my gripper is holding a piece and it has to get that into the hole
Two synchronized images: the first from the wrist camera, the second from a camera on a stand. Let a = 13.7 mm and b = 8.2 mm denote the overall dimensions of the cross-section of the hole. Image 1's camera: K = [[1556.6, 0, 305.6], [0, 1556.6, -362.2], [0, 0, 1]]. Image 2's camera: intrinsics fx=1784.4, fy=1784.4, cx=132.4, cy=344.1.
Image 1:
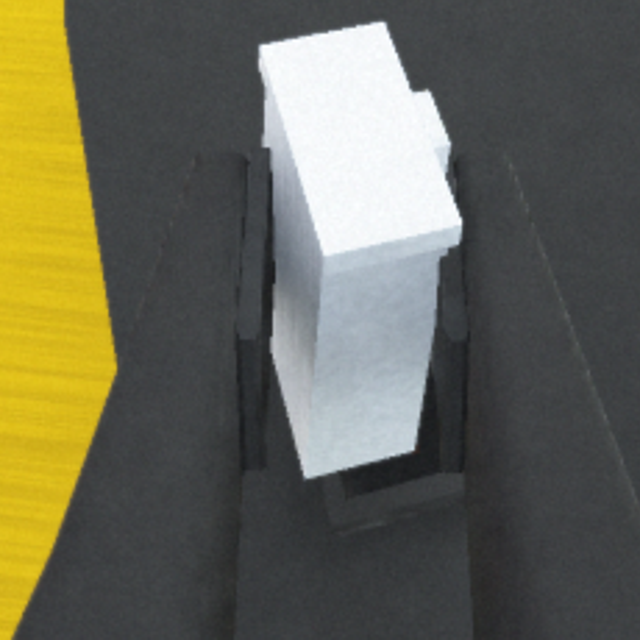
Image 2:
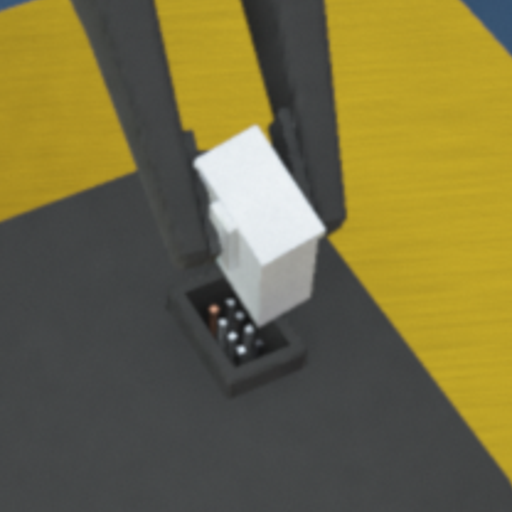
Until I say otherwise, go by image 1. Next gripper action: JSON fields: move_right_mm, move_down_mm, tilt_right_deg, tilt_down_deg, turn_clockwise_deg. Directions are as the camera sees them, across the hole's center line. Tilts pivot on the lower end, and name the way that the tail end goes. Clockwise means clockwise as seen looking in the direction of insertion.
{"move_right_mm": 2.4, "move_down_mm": -0.6, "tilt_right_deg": -8, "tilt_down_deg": 20, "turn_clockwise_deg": 3}
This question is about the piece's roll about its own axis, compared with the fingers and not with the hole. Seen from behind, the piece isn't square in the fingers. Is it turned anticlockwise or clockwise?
anticlockwise
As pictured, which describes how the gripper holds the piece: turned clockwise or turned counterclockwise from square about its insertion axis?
It's held turned counterclockwise from square.
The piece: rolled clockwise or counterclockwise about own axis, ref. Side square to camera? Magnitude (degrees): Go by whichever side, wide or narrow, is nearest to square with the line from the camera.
21.5 degrees counterclockwise
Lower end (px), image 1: (332, 373)
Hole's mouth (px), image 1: (376, 381)
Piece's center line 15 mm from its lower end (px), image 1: (344, 250)
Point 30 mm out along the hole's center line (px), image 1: (337, 304)
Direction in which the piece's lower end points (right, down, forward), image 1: [-0.04, 0.80, 0.60]
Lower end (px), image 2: (257, 270)
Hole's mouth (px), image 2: (236, 318)
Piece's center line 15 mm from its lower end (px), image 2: (258, 231)
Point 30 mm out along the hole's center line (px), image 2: (249, 159)
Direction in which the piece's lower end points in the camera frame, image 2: [0.06, 0.27, 0.96]
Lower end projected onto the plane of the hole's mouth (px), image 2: (253, 311)
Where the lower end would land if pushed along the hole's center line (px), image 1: (343, 390)
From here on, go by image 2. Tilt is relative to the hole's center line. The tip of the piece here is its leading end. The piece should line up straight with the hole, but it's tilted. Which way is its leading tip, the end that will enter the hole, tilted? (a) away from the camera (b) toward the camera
a
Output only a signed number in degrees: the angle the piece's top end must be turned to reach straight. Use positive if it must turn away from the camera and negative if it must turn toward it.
21.8
